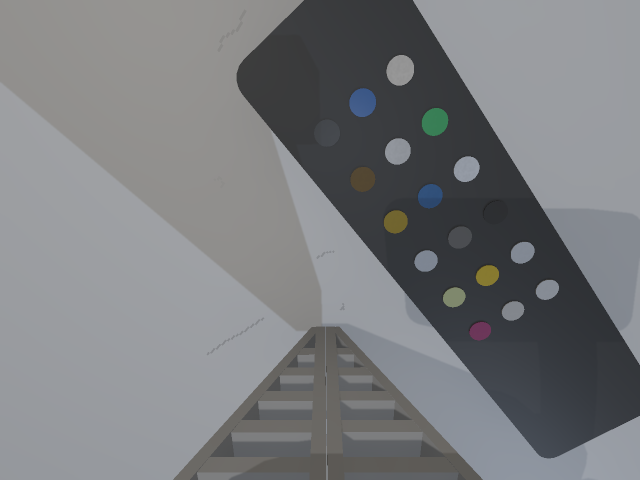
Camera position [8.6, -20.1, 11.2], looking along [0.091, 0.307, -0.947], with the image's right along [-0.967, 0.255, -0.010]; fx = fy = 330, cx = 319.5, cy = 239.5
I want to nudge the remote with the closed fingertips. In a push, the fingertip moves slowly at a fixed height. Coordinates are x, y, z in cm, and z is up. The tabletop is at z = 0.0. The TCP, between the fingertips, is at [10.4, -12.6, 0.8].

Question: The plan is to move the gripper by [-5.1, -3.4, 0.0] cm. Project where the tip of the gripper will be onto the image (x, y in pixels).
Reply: [448, 231]

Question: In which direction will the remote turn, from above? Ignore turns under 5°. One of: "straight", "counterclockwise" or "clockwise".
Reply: clockwise

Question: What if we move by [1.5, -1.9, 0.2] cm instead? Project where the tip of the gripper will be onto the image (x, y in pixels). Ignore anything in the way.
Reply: [272, 315]
